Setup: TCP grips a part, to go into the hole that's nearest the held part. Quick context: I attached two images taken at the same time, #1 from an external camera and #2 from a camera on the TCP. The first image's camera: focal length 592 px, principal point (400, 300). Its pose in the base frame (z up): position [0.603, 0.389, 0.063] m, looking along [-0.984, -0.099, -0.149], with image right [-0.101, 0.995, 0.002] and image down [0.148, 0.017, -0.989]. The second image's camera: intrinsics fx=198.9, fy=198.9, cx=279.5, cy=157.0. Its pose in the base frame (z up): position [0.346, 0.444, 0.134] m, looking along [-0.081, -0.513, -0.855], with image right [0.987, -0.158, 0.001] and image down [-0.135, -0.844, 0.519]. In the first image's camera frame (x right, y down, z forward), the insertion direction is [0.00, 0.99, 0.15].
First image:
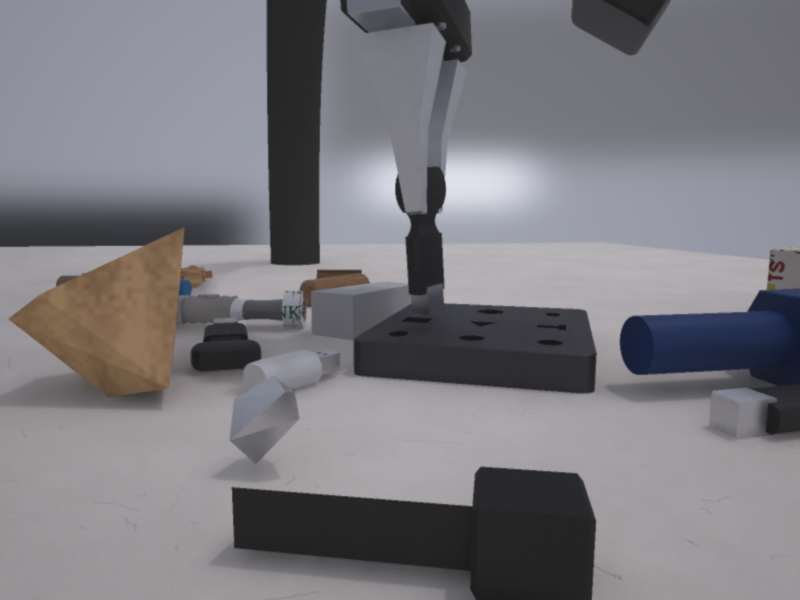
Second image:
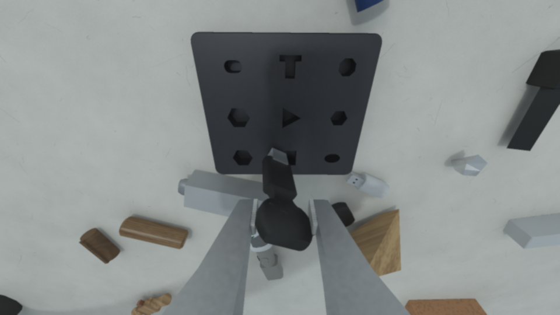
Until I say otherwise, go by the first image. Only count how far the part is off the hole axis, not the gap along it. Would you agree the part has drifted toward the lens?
No
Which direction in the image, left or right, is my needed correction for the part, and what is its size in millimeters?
Left, 5.1 mm
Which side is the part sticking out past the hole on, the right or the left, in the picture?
right
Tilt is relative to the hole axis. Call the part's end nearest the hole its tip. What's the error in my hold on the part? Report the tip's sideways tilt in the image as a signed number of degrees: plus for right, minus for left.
4°
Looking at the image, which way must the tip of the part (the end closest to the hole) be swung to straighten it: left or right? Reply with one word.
left
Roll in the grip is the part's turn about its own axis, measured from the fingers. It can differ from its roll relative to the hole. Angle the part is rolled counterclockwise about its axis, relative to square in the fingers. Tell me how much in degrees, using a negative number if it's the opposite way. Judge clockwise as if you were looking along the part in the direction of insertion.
-29
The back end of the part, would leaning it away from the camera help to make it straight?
Yes
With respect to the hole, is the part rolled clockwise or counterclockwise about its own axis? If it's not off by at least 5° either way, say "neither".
Clockwise
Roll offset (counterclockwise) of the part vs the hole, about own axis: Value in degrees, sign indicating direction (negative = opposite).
-29
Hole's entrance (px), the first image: (416, 319)
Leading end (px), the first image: (428, 311)
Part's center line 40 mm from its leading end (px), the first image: (423, 225)
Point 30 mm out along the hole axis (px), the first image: (417, 253)
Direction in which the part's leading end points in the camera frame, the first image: [0.07, 0.97, 0.22]
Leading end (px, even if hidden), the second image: (275, 156)
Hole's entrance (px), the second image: (287, 158)
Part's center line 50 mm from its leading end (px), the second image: (283, 213)
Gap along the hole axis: 2.8 mm
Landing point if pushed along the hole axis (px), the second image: (275, 154)
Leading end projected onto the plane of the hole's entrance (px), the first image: (428, 317)
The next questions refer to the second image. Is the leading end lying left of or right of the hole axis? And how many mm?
Left, 8.4 mm
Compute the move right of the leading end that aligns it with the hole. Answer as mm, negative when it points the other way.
8.4
